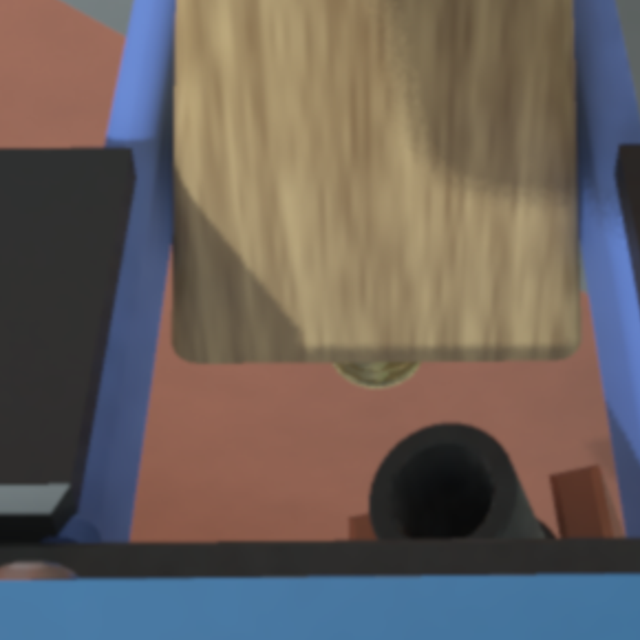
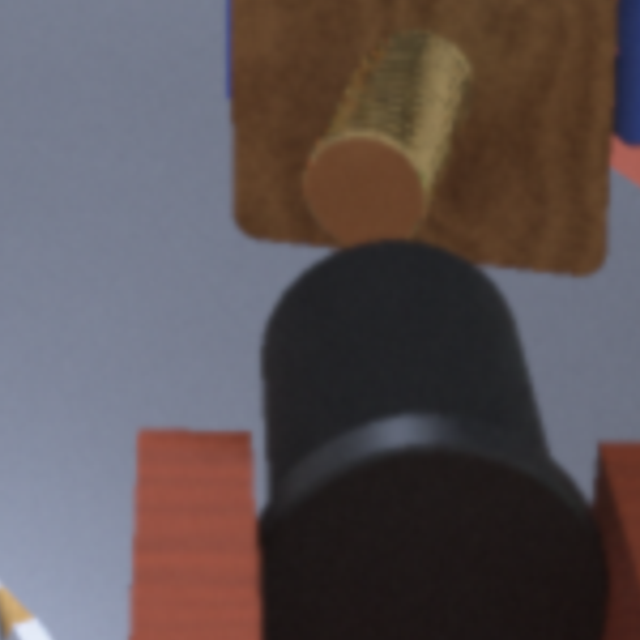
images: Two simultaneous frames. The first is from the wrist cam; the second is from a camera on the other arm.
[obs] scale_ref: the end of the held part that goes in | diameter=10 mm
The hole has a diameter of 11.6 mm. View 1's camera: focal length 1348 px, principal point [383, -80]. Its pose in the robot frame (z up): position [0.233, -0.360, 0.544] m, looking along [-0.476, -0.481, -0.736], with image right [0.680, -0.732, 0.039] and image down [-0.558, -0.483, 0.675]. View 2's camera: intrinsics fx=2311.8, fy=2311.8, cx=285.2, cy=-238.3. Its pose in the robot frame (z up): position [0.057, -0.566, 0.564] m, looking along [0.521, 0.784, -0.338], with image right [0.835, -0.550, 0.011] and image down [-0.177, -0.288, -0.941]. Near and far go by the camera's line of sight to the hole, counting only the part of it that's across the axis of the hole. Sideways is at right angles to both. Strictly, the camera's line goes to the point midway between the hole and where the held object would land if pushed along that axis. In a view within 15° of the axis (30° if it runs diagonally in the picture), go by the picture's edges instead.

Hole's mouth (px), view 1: [441, 492]
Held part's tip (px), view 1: [376, 346]
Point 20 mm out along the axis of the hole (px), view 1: [390, 394]
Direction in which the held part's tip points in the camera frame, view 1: [0.00, 0.79, 0.62]
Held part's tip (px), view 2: [365, 192]
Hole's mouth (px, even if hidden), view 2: [389, 353]
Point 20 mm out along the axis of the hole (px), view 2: [367, 209]
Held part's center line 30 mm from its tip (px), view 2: [436, 45]
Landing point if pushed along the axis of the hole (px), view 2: [394, 376]
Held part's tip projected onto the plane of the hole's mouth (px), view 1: [442, 477]
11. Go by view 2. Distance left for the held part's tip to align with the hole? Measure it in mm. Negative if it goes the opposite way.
0.0
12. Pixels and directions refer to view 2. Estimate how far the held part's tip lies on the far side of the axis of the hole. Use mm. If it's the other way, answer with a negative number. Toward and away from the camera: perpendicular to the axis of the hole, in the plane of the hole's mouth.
1.7
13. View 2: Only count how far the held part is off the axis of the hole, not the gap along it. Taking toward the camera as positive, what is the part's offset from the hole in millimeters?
-1.7 mm
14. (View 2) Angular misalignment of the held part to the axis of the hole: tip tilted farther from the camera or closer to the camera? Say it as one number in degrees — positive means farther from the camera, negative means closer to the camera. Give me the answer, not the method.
-3
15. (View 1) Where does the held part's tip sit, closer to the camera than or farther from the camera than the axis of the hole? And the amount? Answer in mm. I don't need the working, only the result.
Farther, 1.4 mm
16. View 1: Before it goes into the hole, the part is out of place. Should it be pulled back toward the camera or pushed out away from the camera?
Pulled back
